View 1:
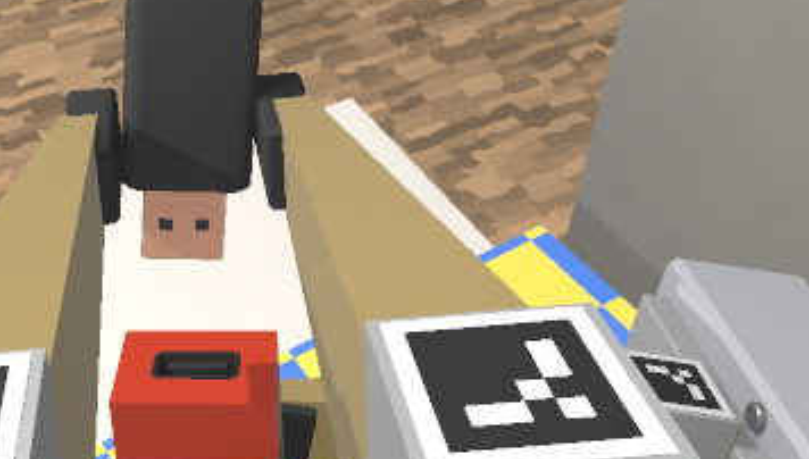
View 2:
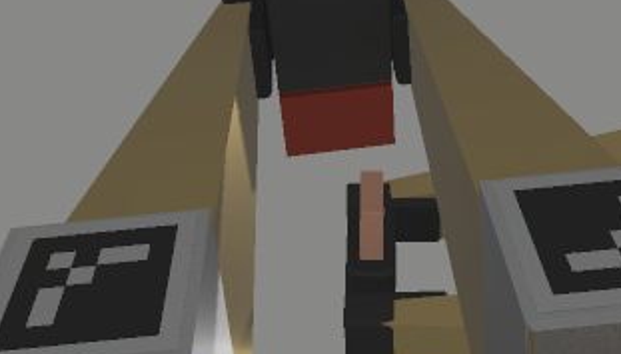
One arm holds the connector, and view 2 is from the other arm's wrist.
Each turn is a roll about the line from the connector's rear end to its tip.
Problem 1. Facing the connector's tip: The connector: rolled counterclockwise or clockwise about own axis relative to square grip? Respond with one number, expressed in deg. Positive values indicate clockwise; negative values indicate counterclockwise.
1
